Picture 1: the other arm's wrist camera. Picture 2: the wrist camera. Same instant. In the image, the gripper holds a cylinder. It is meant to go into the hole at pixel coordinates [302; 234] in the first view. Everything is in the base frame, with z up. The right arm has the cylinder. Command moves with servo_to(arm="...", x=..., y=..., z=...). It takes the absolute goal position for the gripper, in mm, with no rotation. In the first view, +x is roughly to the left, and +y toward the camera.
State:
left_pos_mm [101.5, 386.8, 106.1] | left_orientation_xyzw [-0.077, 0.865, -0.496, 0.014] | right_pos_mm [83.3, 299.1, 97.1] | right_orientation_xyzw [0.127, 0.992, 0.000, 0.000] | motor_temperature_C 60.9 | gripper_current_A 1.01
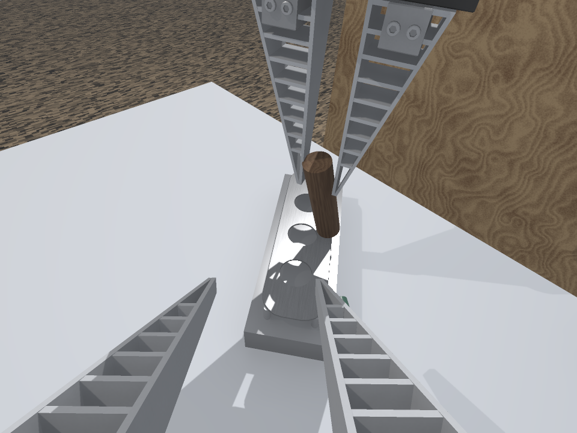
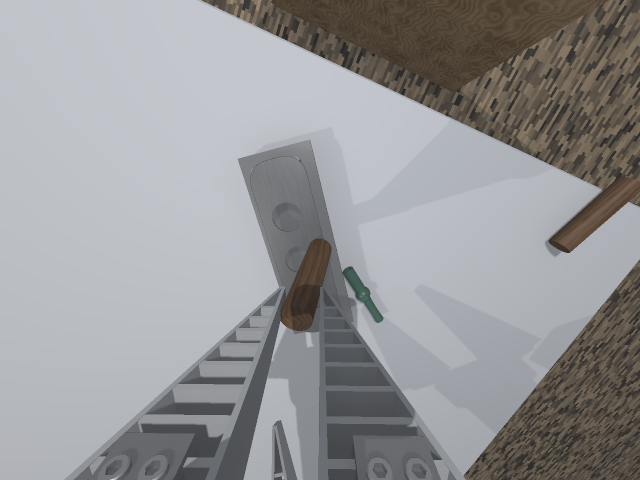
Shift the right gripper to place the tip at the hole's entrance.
servo_to(arm="right", x=103.2, y=305.7, z=92.5)
